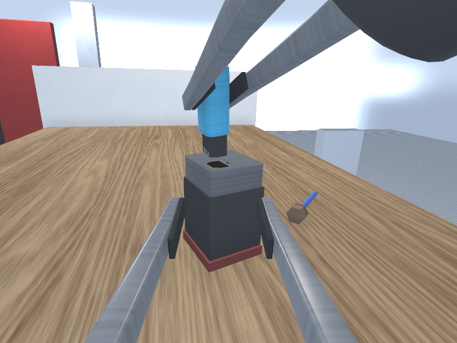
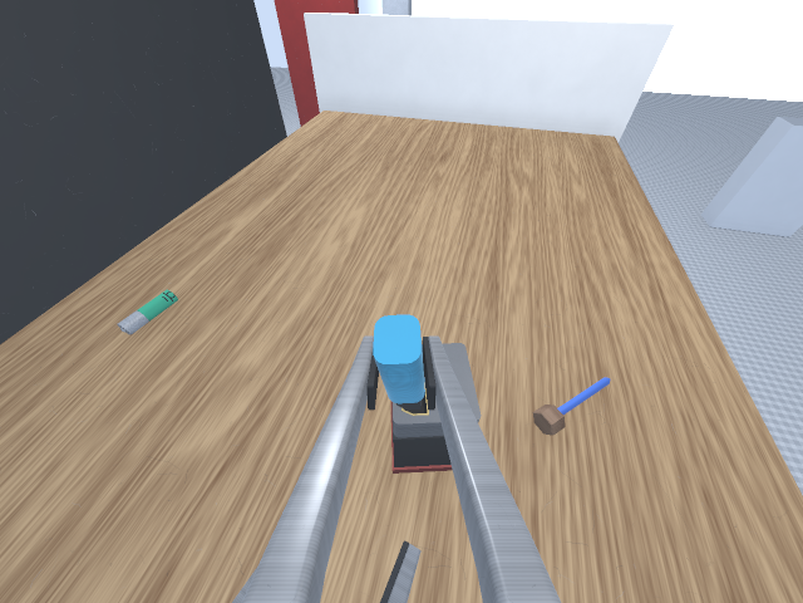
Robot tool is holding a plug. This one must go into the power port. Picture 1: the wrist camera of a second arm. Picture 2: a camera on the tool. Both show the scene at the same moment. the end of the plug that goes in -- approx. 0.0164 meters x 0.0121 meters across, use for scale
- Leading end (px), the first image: [214, 153]
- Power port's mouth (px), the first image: [216, 164]
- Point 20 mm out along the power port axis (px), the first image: [217, 137]
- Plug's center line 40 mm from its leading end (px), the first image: [212, 94]
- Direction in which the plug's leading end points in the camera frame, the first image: [0.01, 0.89, 0.45]
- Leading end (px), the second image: [408, 393]
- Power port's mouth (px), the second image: [414, 398]
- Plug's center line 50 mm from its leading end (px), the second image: [398, 347]
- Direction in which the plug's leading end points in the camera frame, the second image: [0.09, 0.59, 0.80]
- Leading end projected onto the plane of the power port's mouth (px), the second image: [408, 402]
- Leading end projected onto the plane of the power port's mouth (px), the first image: [213, 165]
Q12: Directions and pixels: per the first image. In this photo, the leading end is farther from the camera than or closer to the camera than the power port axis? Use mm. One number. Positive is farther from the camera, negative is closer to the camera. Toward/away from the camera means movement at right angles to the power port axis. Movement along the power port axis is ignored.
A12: -3.2
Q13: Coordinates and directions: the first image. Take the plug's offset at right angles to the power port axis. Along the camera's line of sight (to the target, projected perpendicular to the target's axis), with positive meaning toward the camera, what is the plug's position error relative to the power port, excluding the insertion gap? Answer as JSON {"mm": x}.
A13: {"mm": 3.2}
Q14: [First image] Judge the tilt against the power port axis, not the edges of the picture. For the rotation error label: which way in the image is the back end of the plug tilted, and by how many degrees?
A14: Left, 1.8°
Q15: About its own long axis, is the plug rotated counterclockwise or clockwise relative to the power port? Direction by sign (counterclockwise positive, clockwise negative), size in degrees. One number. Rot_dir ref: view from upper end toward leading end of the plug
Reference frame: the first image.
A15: -2.7
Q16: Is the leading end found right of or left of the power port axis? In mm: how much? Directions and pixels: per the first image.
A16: Left, 2.0 mm
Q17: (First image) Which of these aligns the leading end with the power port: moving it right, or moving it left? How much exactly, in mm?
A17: Right, 2.0 mm
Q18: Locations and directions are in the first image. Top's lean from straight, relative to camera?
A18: 8.8° toward the camera.
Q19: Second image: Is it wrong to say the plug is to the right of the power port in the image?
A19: Yes
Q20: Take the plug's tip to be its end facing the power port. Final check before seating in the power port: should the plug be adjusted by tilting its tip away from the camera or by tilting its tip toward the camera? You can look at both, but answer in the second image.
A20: It should be adjusted by tilting its tip 7.5° toward the camera.
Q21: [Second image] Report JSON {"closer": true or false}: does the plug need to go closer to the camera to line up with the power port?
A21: {"closer": false}
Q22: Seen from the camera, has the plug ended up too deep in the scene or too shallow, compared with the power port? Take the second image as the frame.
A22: Too shallow
